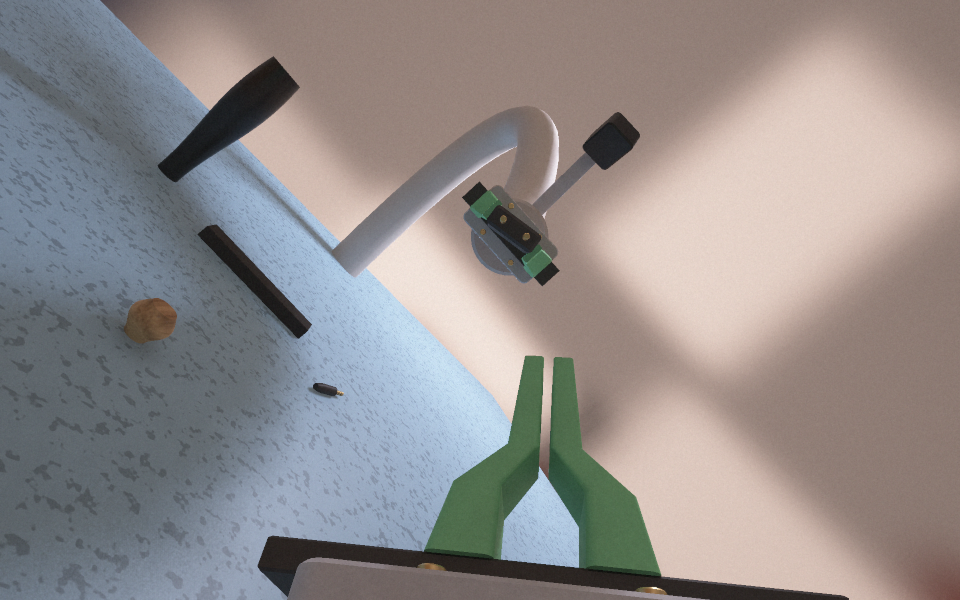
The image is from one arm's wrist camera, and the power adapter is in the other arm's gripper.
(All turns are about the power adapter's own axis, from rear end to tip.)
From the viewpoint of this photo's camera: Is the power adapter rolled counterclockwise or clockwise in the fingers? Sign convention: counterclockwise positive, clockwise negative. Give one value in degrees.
11
